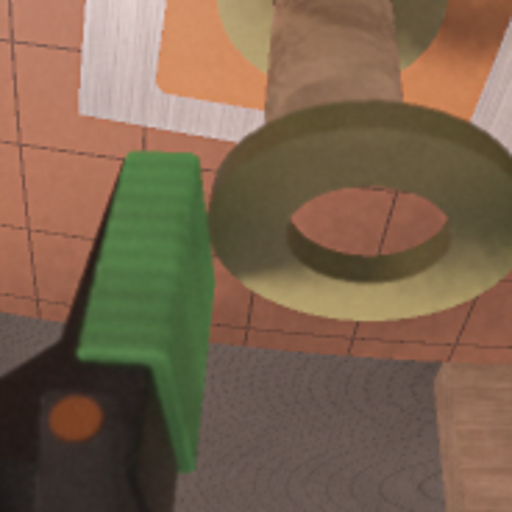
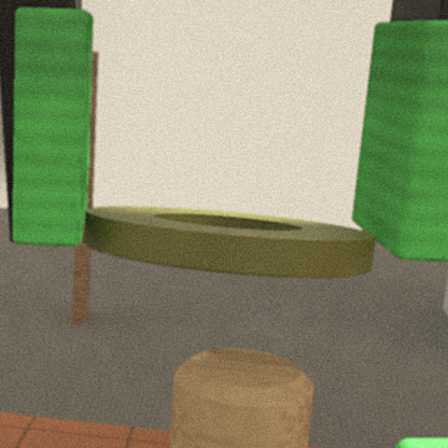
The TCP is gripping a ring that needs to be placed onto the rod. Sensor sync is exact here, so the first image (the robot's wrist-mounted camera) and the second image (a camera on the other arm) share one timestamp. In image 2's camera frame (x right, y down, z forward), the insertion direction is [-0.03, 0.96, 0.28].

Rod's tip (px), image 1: (334, 123)
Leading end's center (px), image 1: (369, 209)
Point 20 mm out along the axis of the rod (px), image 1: (336, 226)
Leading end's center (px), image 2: (223, 254)
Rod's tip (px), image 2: (244, 367)
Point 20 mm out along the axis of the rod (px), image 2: (256, 232)
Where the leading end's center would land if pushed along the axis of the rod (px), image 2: (215, 364)
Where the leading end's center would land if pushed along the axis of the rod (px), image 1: (364, 125)
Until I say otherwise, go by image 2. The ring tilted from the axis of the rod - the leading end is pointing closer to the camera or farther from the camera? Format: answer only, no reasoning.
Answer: Closer
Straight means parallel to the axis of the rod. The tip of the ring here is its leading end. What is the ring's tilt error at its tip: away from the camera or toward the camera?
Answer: The tip is off by 6.7° toward the camera.
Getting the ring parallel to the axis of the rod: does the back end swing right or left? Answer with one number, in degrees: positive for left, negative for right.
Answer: +1.3
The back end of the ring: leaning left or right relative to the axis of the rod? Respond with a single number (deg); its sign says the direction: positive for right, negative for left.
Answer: +1.3
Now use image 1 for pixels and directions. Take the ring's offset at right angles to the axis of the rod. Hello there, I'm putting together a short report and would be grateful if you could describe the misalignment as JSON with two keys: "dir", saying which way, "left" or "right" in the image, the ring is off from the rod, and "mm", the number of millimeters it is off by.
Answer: {"dir": "right", "mm": 4.2}
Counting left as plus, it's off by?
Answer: -4.2 mm
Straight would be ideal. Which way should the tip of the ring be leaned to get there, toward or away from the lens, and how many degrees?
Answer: Away from the lens, 6.3°
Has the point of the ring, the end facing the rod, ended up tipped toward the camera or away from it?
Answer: Toward the camera
